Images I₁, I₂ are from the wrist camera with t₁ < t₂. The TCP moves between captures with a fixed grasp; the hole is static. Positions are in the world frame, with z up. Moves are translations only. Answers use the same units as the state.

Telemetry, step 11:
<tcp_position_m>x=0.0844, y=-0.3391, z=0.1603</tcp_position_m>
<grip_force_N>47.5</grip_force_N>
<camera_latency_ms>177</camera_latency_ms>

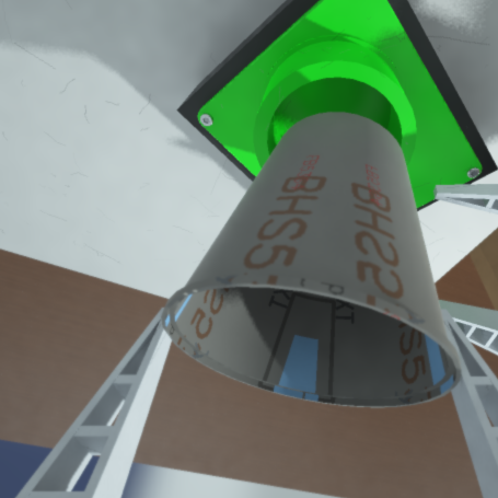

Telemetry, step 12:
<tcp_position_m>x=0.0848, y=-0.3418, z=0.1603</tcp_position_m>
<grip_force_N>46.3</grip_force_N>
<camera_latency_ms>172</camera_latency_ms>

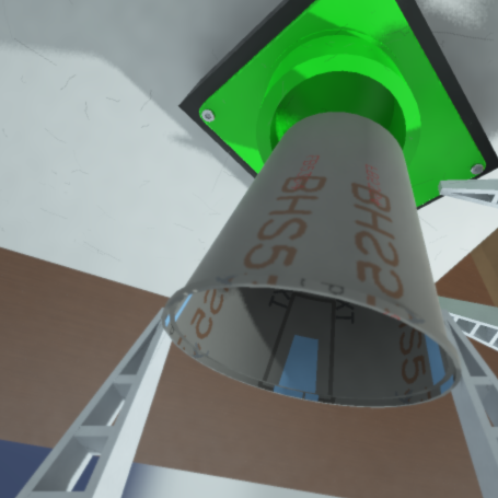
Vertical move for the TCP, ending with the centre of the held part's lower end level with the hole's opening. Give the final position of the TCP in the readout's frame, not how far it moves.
x=0.0848, y=-0.3418, z=0.1447
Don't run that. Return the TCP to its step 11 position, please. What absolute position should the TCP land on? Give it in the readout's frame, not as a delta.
x=0.0844, y=-0.3391, z=0.1603
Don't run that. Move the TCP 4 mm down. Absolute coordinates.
x=0.0848, y=-0.3418, z=0.1563
